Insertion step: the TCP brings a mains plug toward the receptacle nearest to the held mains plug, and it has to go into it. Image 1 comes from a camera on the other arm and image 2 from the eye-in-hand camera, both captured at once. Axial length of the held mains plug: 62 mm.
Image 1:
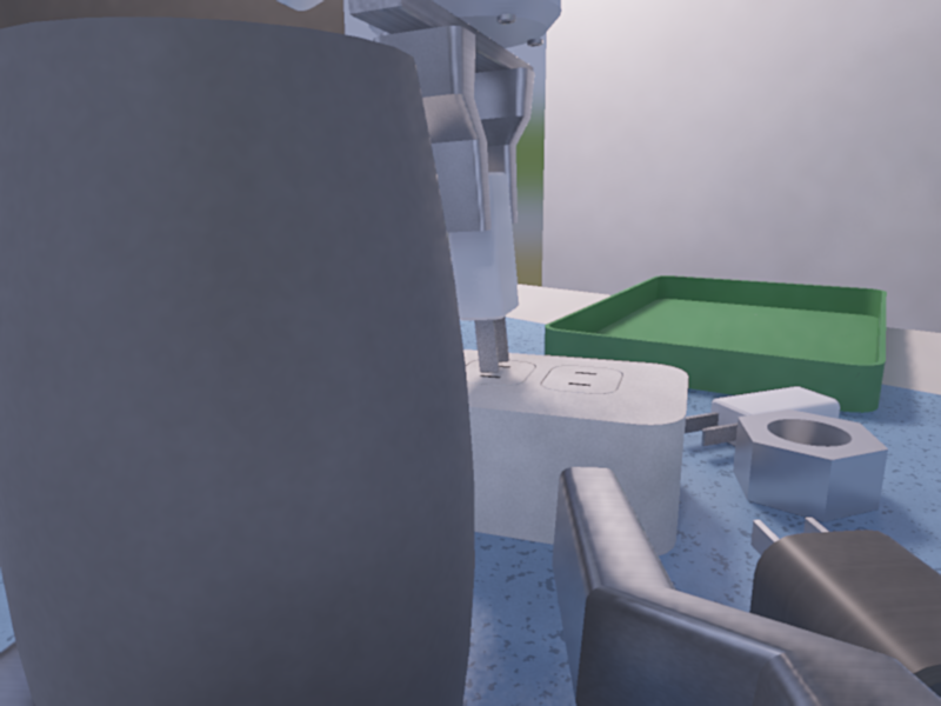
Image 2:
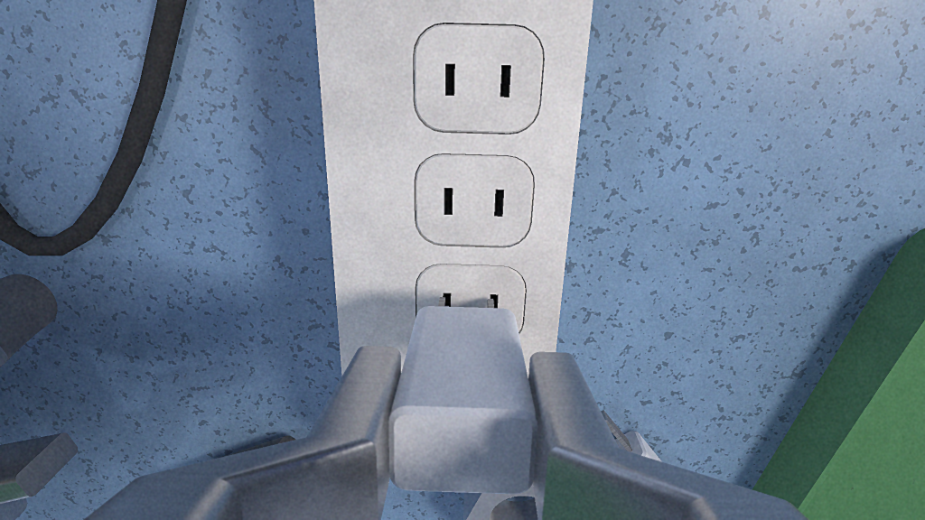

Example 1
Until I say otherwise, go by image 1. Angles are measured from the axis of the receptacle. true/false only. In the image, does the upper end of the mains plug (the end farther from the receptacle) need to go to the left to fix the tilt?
false
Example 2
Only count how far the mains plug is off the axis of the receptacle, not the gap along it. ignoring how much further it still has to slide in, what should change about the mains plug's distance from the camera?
make it farther
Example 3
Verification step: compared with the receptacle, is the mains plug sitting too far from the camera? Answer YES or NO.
NO
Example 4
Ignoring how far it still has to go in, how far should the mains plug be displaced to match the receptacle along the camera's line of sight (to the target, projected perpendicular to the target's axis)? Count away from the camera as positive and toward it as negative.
+1.1 mm
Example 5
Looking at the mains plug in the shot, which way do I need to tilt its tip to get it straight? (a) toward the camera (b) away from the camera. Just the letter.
b
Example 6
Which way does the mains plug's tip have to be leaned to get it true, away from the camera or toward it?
Away
